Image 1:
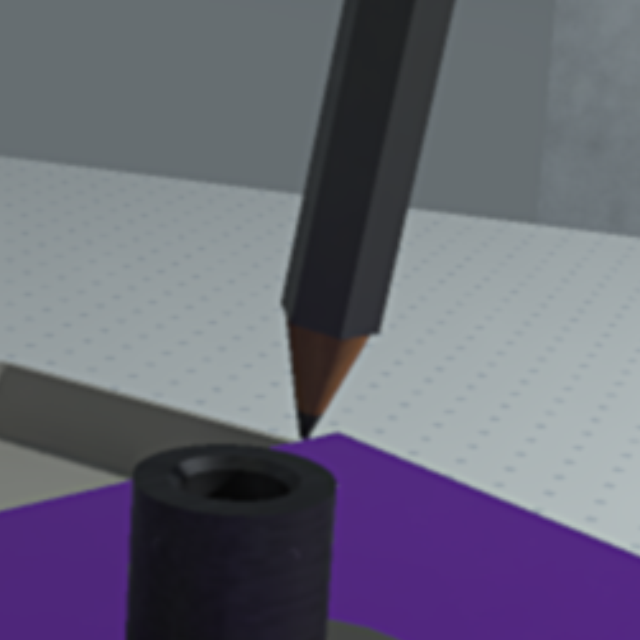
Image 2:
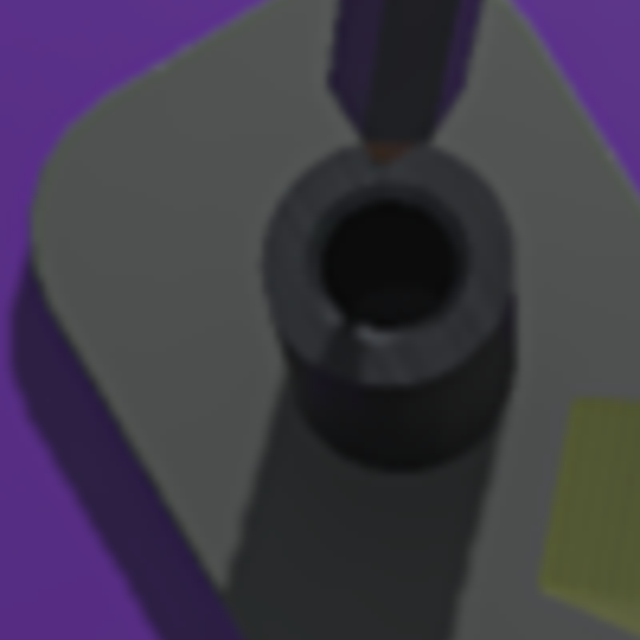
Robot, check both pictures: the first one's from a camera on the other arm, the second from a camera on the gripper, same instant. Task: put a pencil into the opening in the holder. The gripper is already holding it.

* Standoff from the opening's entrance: 3.2 mm
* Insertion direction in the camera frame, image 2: [0.12, 0.14, 0.98]
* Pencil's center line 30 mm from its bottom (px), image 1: [383, 72]
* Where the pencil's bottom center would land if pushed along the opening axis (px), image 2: [384, 179]
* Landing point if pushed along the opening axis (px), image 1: [301, 476]
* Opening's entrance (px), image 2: [387, 261]
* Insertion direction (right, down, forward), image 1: [-0.06, 0.98, 0.21]
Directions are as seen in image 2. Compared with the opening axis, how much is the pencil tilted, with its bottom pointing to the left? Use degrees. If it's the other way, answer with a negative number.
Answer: 8
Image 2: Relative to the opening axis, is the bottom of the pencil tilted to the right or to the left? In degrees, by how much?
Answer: Left, 8°
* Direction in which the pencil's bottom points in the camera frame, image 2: [0.00, 0.25, 0.97]
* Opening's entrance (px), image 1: [234, 478]
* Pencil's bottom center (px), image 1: [303, 437]
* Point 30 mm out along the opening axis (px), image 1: [256, 98]
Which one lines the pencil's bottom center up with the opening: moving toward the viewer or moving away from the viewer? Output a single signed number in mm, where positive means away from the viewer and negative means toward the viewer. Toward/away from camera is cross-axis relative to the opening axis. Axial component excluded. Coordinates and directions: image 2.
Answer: -5.3
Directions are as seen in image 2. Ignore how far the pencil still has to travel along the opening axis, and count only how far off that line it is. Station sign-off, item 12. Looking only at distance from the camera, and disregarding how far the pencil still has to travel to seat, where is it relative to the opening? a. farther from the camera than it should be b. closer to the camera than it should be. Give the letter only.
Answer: a
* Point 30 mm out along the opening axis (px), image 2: [362, 94]
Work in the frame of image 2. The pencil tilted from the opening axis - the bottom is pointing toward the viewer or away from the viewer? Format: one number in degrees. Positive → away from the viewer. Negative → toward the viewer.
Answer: -6
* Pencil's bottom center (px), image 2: [382, 162]
